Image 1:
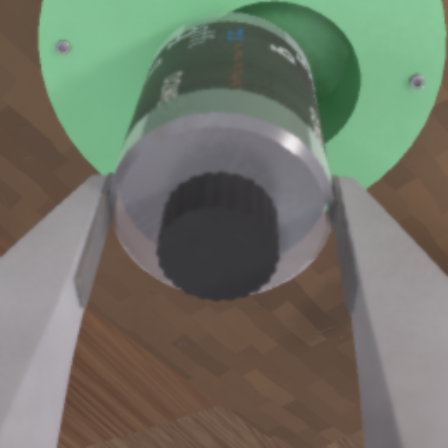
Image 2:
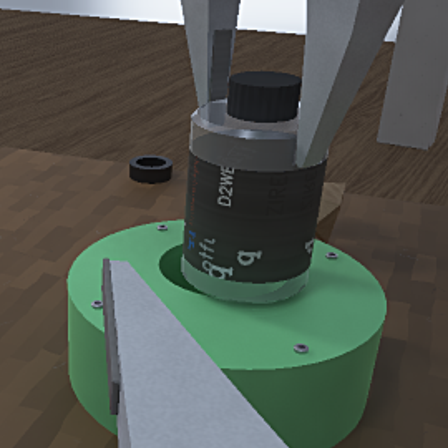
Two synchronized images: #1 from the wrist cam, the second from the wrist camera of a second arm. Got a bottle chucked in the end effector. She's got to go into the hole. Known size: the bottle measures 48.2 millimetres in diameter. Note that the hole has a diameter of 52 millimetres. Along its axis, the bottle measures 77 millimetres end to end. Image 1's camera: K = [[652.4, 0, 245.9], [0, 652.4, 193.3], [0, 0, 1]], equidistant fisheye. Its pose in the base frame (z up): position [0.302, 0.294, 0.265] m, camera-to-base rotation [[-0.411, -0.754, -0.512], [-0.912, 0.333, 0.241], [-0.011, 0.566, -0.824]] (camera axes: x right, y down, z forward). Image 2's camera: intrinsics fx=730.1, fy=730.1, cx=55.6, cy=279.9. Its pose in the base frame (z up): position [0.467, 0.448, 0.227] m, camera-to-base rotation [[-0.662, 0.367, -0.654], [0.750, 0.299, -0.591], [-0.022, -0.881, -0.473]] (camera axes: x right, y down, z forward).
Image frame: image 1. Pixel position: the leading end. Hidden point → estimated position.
[230, 87]
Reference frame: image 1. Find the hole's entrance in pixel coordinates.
[273, 84]
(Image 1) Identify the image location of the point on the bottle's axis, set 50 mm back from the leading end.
[223, 181]
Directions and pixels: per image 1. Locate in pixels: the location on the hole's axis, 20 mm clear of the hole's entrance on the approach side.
[275, 116]
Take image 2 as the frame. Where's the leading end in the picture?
[243, 275]
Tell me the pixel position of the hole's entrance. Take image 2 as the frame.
[222, 266]
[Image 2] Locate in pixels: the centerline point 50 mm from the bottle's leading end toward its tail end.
[256, 153]
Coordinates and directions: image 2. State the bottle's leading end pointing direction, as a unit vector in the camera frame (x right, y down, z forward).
[0.02, 0.88, 0.47]
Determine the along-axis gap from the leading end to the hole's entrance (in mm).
1.7 mm
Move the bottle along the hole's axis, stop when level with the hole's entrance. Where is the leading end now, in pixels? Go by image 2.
[242, 279]
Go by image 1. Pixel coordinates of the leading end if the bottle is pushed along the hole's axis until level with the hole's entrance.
[230, 85]
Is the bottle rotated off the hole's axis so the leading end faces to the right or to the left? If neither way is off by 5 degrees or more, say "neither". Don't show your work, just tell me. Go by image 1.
neither
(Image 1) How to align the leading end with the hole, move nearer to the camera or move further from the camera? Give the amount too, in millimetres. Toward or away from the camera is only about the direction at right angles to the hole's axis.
nearer, 0.3 mm
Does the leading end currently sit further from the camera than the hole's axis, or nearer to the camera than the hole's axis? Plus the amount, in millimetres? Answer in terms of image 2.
nearer, 9.7 mm
